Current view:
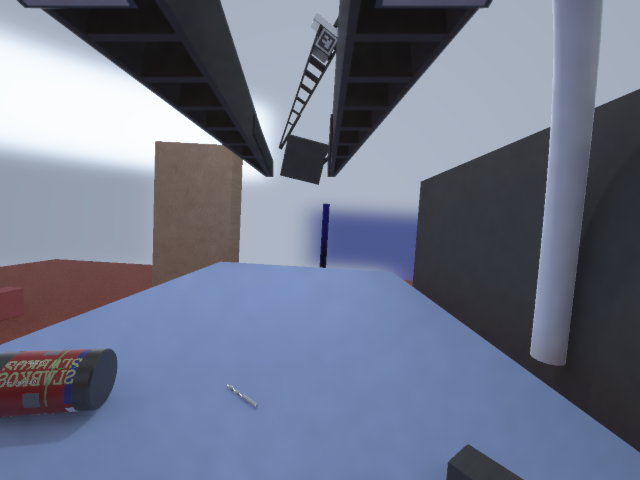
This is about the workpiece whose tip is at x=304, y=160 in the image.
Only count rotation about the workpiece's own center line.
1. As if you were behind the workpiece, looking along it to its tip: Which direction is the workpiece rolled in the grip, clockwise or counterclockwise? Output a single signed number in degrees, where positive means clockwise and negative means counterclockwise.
18
